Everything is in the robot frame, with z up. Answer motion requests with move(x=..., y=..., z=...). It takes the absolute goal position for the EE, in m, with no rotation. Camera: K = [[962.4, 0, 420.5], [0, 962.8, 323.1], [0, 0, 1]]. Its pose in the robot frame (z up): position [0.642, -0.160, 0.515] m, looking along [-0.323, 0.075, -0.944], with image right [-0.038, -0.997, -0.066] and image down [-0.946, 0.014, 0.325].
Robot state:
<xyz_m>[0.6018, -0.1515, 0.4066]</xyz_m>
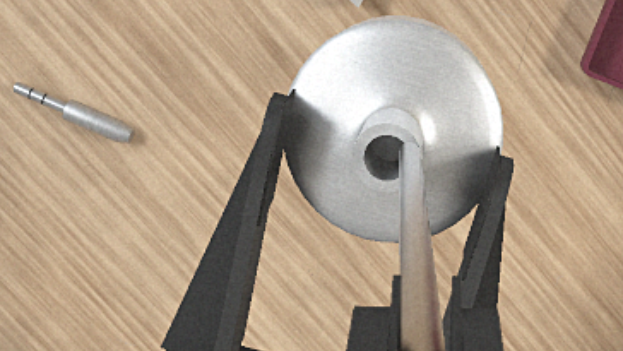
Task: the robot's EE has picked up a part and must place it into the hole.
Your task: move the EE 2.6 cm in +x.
move(x=0.6278, y=-0.1515, z=0.4066)
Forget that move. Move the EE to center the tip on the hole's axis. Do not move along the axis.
move(x=0.6003, y=-0.1454, z=0.4069)
